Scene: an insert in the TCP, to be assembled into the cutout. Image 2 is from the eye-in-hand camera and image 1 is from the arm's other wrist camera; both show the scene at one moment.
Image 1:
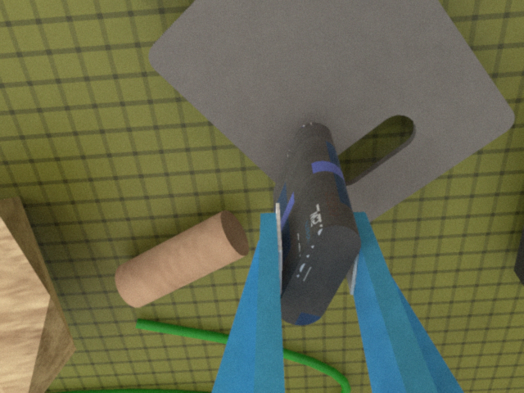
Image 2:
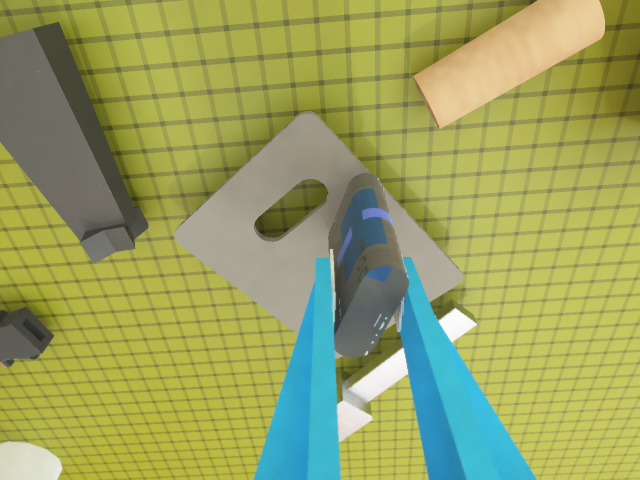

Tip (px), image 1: x=301, y=166
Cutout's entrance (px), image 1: x=370, y=152
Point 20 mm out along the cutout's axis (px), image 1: x=384, y=186
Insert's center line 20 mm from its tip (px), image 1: x=306, y=203
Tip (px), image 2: x=354, y=213
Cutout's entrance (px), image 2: x=290, y=211
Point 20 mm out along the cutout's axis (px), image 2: x=286, y=243
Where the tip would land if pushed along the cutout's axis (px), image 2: x=353, y=206
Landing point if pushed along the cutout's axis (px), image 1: x=300, y=158
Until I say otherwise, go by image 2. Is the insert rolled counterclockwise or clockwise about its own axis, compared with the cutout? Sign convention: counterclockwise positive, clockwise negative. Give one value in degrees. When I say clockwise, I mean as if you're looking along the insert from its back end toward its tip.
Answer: +29.2
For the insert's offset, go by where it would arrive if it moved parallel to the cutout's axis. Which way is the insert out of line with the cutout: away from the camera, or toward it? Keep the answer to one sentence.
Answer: It is out of line toward the camera.
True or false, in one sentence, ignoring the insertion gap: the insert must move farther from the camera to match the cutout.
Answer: True, it must move farther from the camera.
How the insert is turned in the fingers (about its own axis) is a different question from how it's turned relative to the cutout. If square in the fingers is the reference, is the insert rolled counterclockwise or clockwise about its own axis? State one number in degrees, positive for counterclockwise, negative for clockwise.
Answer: -19.1
